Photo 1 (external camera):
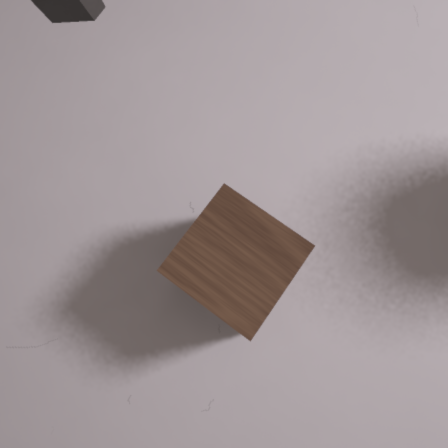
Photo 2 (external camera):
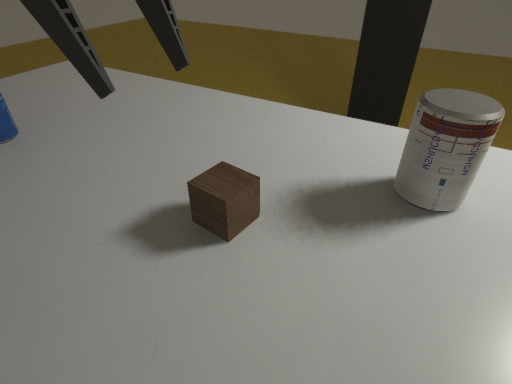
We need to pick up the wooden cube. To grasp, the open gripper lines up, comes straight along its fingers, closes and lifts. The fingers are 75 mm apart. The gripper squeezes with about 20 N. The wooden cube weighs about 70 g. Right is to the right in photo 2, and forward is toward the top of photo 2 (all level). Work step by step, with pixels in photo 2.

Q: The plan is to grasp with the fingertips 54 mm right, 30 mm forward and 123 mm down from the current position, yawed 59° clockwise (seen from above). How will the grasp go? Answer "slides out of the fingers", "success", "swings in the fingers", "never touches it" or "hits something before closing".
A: Open fingertips: (192, 184) and (262, 185)
Their height above the table: 19 mm
Way in: clear.
The fingers overlap it by 16 mm from their tips.
They meet a corner or a slope.
That's too steep for friction to hold.
Answer: slides out of the fingers
